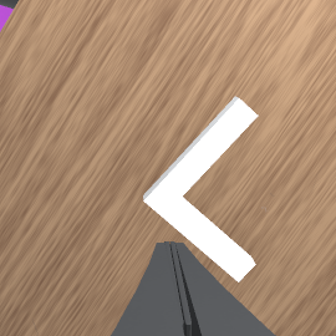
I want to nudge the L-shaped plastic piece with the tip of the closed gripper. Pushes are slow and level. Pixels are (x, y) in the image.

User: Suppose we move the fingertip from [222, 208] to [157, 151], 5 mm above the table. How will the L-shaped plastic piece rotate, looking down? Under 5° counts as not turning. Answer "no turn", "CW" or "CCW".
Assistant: no turn
